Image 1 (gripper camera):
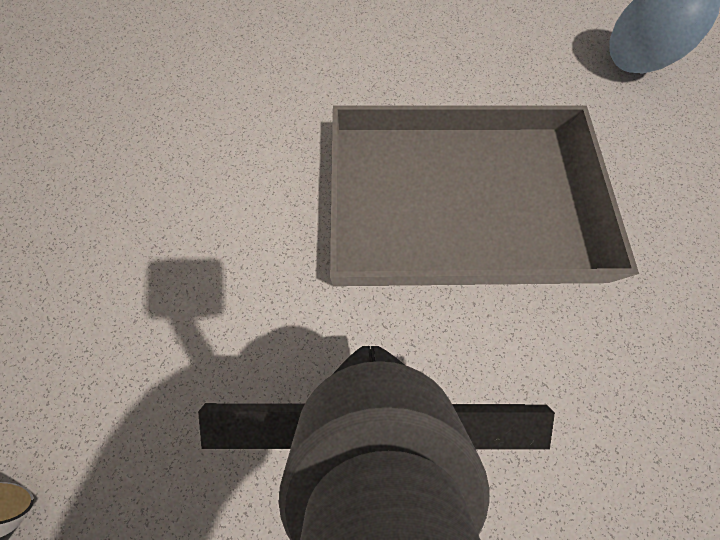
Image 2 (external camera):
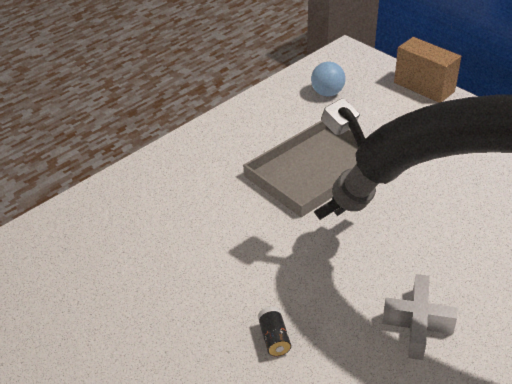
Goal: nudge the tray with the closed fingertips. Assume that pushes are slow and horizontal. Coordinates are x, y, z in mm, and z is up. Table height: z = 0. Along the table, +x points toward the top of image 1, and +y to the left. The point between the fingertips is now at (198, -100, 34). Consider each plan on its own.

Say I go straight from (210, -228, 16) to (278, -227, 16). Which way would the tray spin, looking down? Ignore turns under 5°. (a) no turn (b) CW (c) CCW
c

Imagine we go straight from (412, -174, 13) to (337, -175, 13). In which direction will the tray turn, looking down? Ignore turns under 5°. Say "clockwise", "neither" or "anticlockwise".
neither

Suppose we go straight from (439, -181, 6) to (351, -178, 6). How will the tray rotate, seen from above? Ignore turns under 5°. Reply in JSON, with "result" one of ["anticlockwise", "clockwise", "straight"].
{"result": "straight"}

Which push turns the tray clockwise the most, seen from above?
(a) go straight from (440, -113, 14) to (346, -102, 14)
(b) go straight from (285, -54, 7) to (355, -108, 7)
(b)

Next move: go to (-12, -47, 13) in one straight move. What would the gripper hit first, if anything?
The cross-shaped solid steel block

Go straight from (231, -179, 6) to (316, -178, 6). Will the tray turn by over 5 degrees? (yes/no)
no
